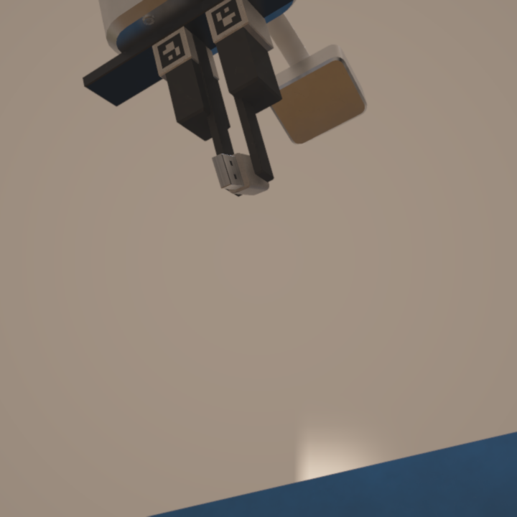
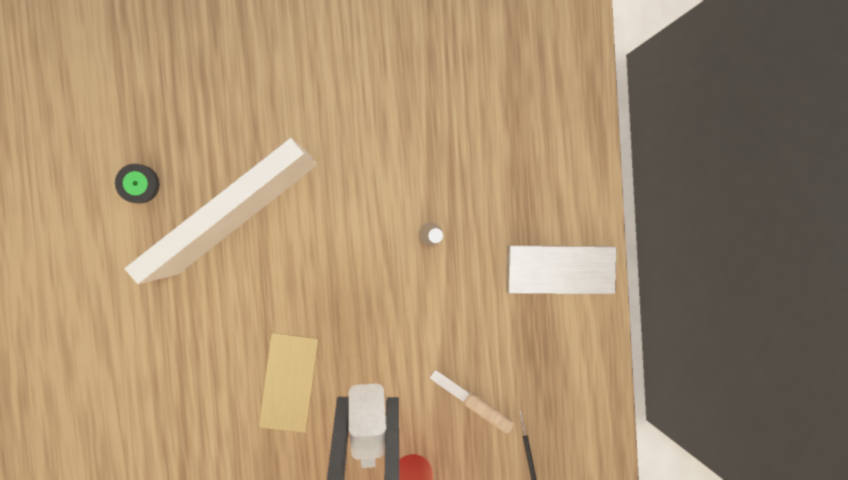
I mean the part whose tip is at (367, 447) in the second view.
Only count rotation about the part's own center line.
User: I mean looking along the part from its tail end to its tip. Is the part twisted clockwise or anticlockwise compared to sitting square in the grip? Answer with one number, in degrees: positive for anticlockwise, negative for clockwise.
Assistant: 5
